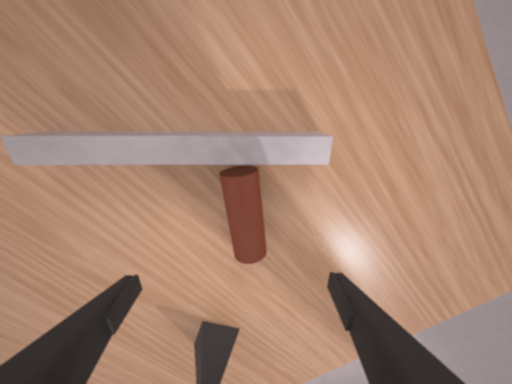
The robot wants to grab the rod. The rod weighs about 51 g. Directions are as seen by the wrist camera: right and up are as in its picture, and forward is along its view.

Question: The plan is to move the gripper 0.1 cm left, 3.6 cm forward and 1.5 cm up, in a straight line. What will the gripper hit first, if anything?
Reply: Nothing

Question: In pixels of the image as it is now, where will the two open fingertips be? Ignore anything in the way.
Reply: (169, 237) and (308, 236)
